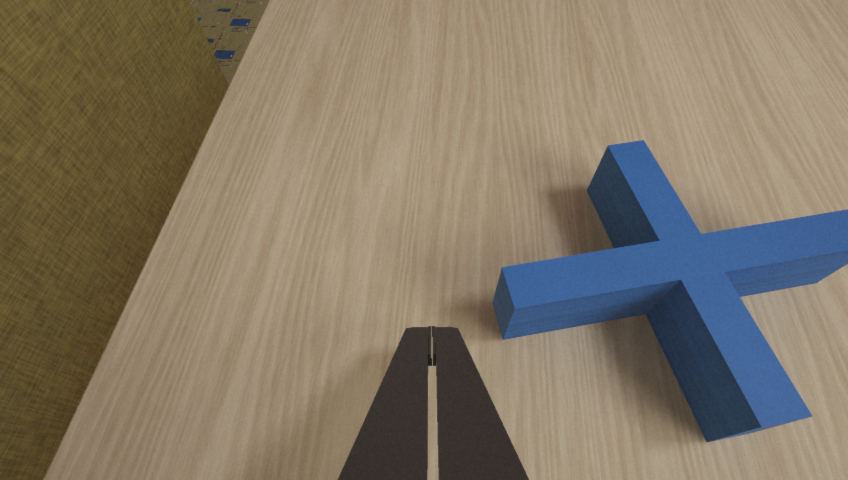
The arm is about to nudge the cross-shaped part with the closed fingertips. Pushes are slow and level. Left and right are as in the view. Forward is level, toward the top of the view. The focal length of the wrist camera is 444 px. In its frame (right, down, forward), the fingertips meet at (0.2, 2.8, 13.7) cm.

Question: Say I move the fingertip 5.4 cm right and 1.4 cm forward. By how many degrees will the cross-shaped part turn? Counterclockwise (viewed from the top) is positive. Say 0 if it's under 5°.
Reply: 0
